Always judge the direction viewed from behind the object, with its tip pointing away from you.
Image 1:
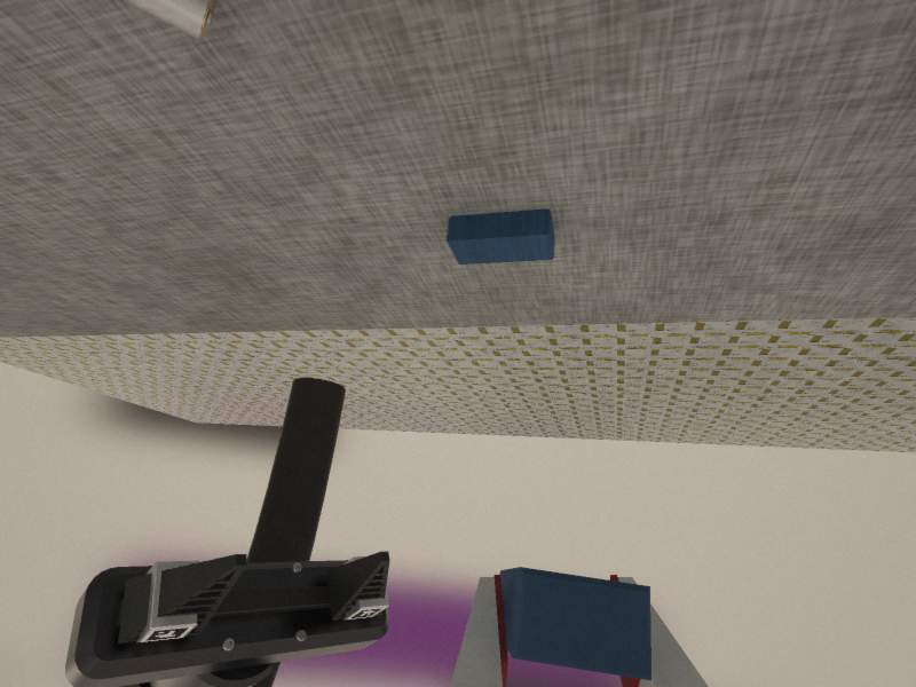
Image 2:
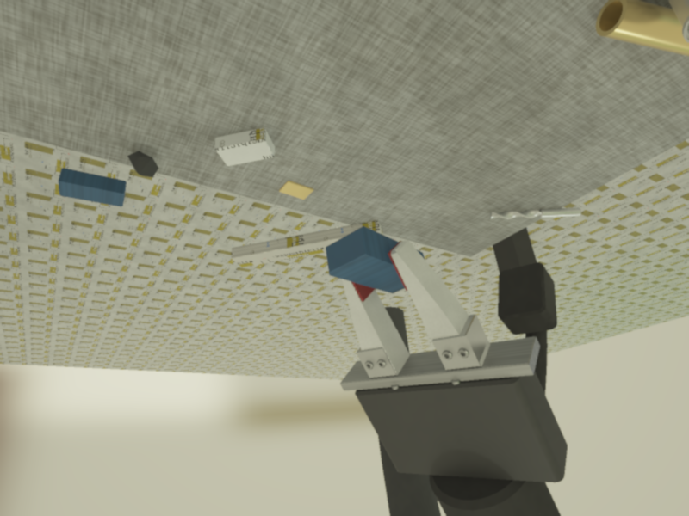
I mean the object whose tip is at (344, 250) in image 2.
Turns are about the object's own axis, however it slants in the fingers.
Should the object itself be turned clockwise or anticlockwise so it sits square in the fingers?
Anticlockwise

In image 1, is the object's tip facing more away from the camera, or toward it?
Away
